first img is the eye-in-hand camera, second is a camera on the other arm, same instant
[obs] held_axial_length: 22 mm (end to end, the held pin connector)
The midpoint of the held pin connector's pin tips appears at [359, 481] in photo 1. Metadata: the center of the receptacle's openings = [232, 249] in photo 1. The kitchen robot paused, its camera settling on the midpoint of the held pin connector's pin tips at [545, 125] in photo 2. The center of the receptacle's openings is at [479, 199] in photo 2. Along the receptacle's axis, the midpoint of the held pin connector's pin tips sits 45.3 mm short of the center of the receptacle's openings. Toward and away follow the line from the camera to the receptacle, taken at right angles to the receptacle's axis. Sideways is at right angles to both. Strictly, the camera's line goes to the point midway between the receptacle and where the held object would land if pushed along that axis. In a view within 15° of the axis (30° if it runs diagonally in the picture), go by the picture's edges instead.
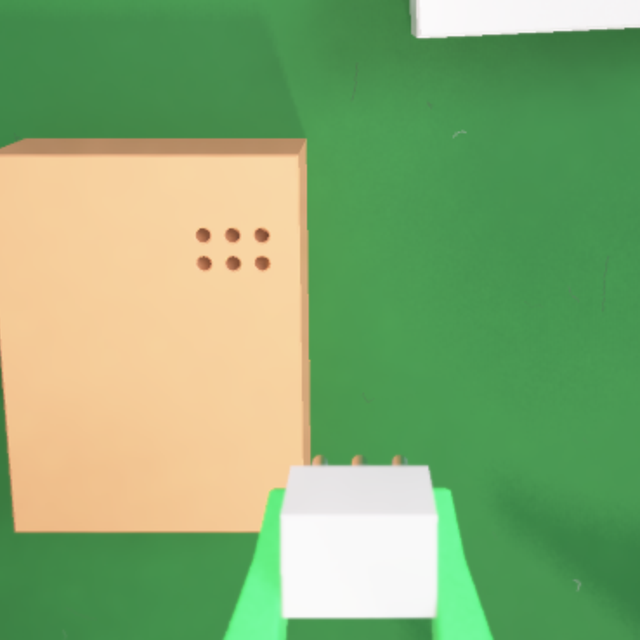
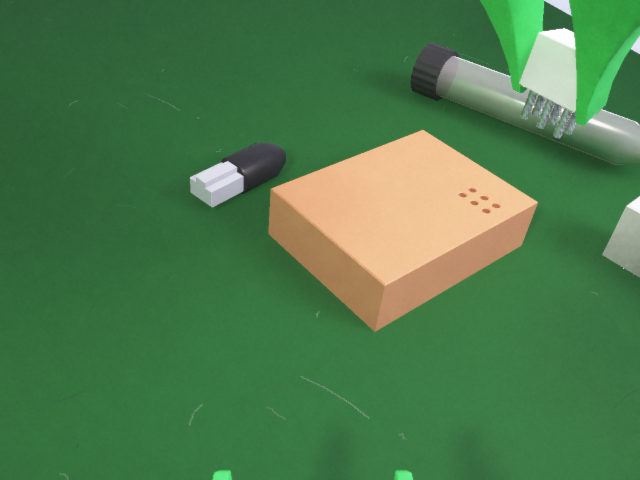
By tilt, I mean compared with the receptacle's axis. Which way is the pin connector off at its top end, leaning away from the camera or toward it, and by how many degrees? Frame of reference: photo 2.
Away from the camera, 5°

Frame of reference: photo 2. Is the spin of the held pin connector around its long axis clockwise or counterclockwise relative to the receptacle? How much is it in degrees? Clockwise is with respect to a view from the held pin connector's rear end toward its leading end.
0°

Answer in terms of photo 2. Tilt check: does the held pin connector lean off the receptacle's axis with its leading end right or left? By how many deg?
left, 3°

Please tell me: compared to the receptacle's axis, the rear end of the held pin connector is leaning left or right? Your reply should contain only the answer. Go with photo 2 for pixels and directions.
right

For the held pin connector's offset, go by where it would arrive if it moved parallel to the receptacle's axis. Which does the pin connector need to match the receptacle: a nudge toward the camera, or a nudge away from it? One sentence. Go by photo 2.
It needs a nudge away from the camera.

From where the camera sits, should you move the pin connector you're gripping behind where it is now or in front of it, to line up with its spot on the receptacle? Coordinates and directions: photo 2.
Behind

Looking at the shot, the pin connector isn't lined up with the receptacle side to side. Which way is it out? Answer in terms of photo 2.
Right

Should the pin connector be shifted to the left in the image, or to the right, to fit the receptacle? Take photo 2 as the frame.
It should be shifted to the left.

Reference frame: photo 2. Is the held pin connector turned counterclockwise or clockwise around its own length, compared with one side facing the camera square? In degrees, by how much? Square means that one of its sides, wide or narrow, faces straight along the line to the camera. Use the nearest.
clockwise, 26°
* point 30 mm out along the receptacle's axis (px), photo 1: [200, 306]
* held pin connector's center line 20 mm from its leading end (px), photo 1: [358, 560]
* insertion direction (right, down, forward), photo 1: [0.00, -0.19, 0.98]
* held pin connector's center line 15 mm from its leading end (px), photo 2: [569, 69]
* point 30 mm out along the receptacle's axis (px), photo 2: [503, 120]
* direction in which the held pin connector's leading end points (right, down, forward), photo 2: [-0.18, 0.79, 0.58]
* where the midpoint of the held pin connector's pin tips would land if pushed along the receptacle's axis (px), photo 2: [497, 258]
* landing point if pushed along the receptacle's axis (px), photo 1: [362, 348]

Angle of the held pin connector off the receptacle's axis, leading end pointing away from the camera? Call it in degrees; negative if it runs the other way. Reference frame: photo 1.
6

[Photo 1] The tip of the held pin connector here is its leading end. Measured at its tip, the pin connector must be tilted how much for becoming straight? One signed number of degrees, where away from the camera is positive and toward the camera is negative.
-6°

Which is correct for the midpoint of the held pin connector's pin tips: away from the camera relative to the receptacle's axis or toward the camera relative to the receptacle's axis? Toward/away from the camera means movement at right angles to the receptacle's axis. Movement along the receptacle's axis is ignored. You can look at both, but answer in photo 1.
away
